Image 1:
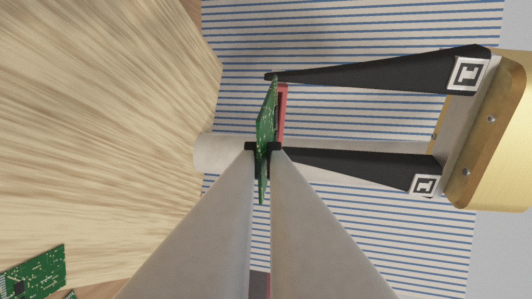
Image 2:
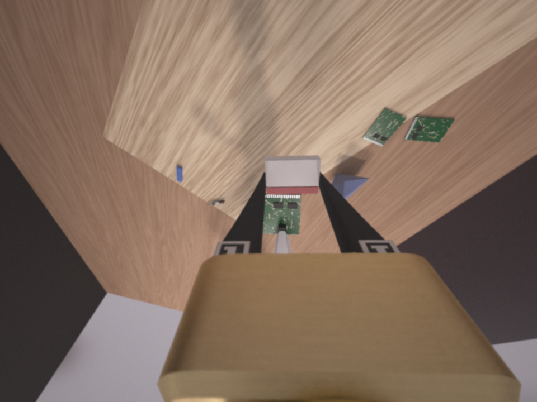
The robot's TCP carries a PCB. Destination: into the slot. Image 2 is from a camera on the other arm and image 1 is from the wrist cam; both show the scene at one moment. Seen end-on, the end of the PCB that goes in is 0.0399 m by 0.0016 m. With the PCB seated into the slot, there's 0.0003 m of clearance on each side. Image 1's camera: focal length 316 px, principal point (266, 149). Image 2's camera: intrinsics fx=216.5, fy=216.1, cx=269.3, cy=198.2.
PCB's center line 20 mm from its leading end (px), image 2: (280, 209)
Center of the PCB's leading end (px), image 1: (275, 110)
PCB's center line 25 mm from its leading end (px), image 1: (269, 130)
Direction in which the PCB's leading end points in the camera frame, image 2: [-0.05, -0.77, -0.63]
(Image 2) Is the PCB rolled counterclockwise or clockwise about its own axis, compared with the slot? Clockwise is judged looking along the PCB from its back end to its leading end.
Counterclockwise
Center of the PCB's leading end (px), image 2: (279, 193)
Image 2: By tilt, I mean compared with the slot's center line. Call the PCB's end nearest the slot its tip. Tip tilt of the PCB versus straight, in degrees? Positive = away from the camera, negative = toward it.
-8°
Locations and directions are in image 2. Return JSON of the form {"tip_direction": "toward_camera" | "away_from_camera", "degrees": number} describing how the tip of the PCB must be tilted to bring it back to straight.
{"tip_direction": "away_from_camera", "degrees": 8}
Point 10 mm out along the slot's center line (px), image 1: (277, 133)
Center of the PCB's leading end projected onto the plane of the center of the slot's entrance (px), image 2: (279, 191)
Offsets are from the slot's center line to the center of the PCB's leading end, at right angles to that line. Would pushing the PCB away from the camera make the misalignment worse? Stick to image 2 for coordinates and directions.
Yes
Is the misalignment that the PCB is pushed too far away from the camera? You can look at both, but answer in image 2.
Yes
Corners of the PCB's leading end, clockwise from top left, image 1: (274, 74), (277, 74), (277, 141), (274, 141)
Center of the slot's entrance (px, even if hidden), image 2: (291, 191)
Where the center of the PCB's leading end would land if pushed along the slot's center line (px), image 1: (275, 108)
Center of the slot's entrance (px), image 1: (276, 125)
